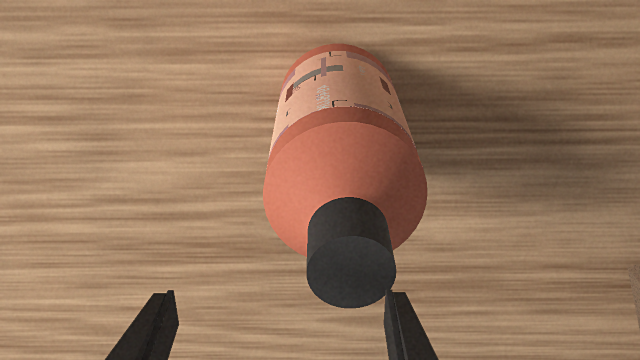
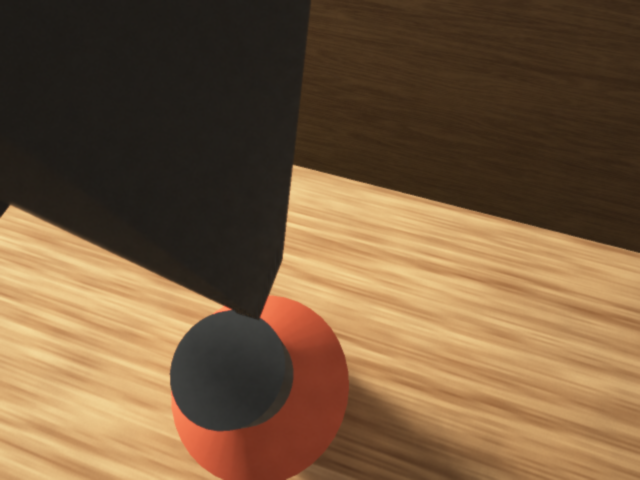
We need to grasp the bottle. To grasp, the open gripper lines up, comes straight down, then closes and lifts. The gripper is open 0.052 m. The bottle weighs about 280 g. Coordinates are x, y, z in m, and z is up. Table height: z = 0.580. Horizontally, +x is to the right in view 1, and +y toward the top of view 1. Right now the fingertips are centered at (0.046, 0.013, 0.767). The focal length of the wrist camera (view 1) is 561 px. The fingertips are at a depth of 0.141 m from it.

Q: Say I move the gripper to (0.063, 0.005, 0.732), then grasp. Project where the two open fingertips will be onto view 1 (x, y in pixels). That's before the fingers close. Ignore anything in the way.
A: (259, 252) and (424, 251)

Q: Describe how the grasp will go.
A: It's held firmly, and lifts cleanly.

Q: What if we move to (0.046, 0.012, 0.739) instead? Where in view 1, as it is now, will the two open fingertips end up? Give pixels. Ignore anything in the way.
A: (198, 246) and (374, 246)
